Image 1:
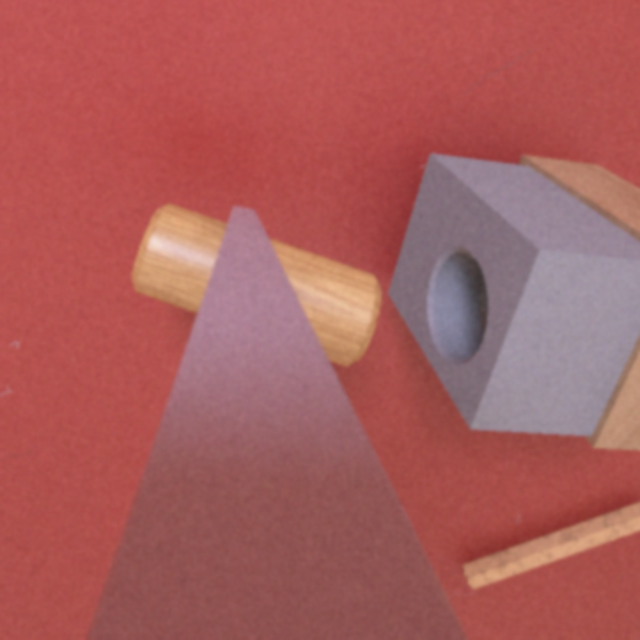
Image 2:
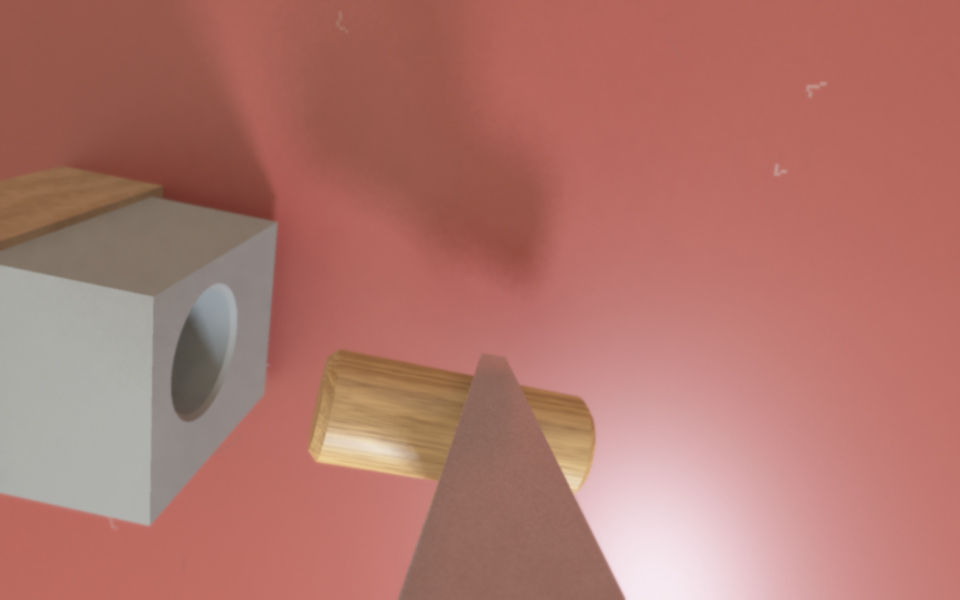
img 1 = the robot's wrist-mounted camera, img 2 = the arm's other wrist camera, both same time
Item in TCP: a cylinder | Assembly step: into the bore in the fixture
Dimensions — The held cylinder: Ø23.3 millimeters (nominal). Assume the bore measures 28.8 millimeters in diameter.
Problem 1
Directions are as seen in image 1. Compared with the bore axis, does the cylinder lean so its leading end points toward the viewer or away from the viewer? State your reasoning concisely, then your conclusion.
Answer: If it were straight, the cylinder would be seen about 67° from end-on
It's seen about 77° from end-on
Its back end leans 77 - 67 = 10° away from the viewer, so its leading end points toward the viewer
Final answer: Toward
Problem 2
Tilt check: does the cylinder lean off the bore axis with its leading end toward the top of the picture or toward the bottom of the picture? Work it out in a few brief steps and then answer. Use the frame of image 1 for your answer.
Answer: Leading end at (366, 322)
50 mm back along its center line: (175, 255)
If it were straight, that would be at (164, 305)
The difference has a component of 51.4 px toward the top of the picture
At about 4.21 px/mm, that's 51.4 / 4.21 = 12.2 mm
Its back end leans asin(12.2 / 50) = 14° that way, so its leading end points toward the bottom of the picture
Final answer: Down
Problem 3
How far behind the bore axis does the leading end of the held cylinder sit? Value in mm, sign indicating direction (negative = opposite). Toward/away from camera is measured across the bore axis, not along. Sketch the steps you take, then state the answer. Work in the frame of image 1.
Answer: Image 1: leading end at (366, 322), bore at (455, 304)
Image 2: leading end at (318, 402), bore at (206, 352)
Let g be the gap along the axis, d the offset away from image 1's camera, and s the offset downward in image 1
s ≈ 6.4 mm
In image 1 it looks 20.6 mm out along the axis: 0.87 g + 0.5 d - 0.01 s = 20.6
In image 2 it looks 5.4 mm across the axis (down is positive): -0.88 d - 0.48 s = 5.4
Solving: g = 29.3 mm, d = -9.6 mm
Final answer: -9.6
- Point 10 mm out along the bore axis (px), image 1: (420, 301)
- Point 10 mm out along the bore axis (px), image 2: (250, 361)
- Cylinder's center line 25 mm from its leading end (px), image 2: (435, 423)
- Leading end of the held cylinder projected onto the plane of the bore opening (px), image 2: (180, 373)
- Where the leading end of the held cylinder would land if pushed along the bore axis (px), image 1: (474, 331)
